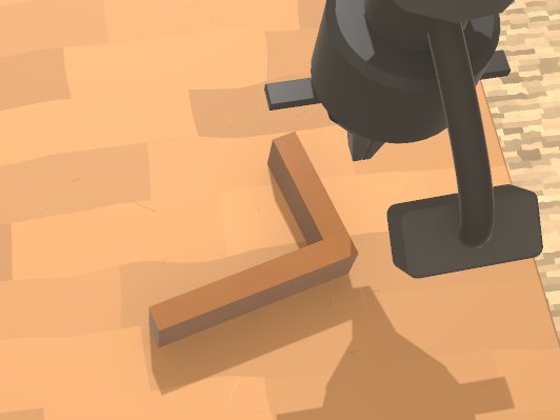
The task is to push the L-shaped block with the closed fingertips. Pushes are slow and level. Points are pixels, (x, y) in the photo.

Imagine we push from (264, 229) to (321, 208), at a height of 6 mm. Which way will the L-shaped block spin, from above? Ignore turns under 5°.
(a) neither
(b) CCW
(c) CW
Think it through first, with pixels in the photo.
In the photo, it goes mostly right.
The center of mass is at (272, 254). Projected to the push's height, it's at (270, 261).
The push's line passes above the center of mass.
Pushing right, above the center of mass, turns it clockwise.
Answer: c
